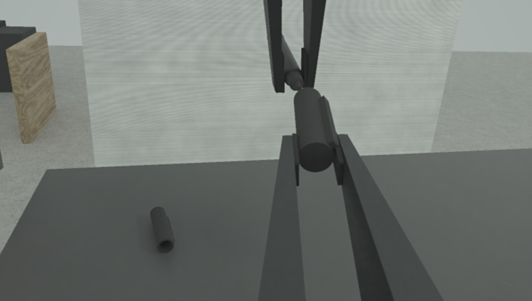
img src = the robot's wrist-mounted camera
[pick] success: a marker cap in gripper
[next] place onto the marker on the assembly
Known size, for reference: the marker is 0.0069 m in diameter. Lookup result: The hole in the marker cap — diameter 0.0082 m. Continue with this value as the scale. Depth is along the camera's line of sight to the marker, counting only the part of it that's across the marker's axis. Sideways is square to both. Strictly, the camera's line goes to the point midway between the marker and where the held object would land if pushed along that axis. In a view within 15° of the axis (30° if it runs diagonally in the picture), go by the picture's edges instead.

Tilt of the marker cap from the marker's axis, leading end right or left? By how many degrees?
right, 7°
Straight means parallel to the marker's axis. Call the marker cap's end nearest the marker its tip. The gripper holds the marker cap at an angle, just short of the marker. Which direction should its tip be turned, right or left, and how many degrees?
Left, 7 degrees
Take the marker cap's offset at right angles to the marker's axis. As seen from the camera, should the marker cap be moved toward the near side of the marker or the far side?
far
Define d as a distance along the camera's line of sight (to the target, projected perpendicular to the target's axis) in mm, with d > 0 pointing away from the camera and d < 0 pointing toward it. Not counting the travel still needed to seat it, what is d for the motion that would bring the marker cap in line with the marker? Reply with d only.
3.0
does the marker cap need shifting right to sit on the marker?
no
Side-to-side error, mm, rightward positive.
1.3 mm
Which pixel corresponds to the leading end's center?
(307, 99)
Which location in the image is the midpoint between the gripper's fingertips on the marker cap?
(314, 143)
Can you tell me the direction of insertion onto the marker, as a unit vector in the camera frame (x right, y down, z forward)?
[-0.11, -0.51, 0.86]
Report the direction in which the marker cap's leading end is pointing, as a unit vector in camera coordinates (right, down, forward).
[0.02, -0.52, 0.86]
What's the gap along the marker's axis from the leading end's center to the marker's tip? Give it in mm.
18.8 mm
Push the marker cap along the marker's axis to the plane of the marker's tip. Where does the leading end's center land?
(298, 81)
